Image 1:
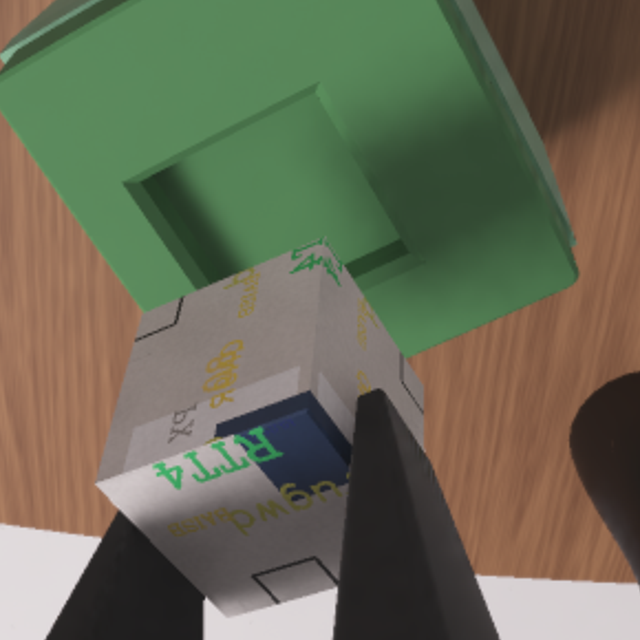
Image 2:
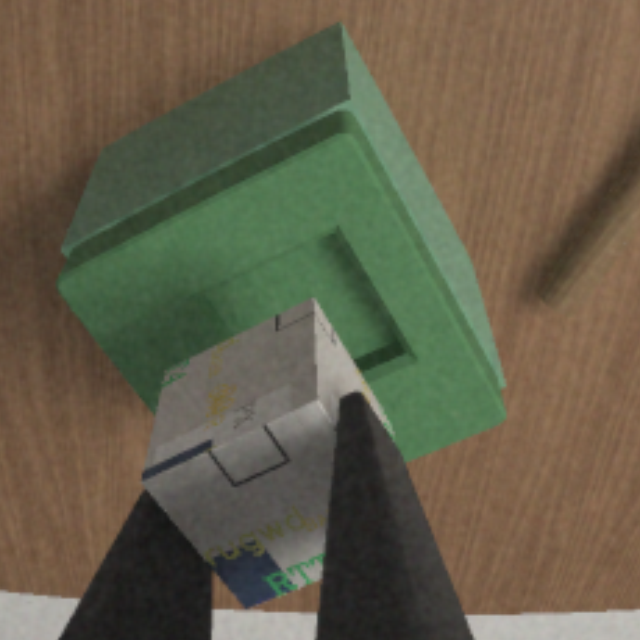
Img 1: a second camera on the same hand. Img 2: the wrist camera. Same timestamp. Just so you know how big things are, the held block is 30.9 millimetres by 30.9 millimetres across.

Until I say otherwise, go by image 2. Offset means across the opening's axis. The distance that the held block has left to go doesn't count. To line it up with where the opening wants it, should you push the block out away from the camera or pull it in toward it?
Push out
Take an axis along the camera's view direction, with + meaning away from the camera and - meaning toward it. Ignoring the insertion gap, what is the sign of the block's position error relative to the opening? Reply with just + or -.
-
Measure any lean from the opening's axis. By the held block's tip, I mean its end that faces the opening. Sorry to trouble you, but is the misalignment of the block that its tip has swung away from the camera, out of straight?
Yes
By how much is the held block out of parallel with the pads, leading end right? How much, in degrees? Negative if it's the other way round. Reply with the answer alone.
-5
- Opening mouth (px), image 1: (275, 223)
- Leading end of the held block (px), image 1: (284, 349)
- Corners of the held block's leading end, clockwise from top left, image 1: (142, 312), (325, 235), (423, 384), (250, 446)
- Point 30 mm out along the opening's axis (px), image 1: (263, 321)
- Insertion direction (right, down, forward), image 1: [-0.02, -0.50, 0.87]
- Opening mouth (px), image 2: (301, 332)
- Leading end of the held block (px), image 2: (280, 397)
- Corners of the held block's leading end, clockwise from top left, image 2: (166, 369), (313, 295), (391, 423), (252, 487)
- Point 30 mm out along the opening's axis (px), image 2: (297, 419)
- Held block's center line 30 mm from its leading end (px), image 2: (279, 496)
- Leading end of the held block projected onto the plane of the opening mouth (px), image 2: (287, 312)
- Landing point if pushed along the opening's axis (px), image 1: (293, 249)
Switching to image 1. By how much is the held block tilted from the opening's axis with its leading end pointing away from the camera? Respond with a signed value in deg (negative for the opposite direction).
-6
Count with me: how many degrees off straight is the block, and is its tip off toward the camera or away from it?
6 degrees, toward the camera.
